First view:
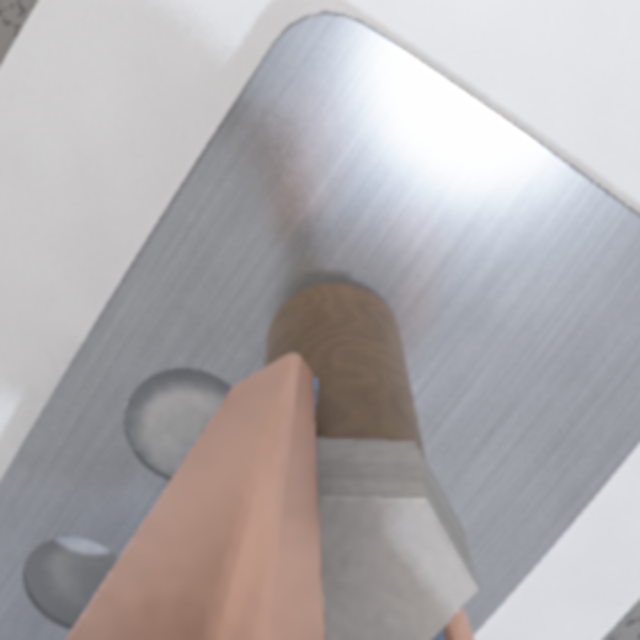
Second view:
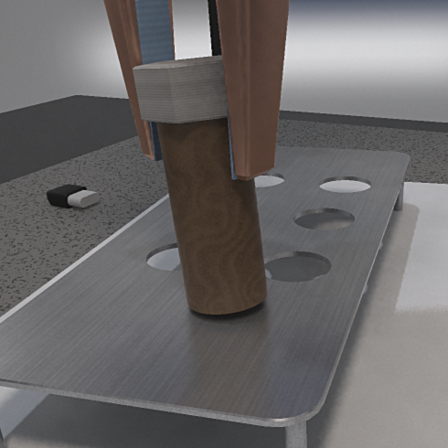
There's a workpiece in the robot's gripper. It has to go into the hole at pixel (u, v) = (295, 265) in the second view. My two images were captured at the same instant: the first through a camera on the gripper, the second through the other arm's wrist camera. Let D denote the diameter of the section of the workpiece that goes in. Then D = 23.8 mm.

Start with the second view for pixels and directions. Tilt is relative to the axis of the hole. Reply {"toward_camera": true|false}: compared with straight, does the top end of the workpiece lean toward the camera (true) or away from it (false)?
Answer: {"toward_camera": false}
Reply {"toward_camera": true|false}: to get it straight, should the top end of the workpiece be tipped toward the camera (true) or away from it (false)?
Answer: {"toward_camera": true}
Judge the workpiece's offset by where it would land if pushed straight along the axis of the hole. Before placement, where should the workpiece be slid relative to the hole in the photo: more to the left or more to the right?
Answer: It should be slid more to the right.
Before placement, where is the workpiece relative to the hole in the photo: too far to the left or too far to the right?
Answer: It's too far to the left.
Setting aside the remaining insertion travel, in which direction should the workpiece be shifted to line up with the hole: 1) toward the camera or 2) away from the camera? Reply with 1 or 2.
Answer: 2
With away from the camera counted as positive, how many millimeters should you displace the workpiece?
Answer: 24.1 mm
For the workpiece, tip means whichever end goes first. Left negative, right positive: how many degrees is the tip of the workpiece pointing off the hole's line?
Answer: 3.6°
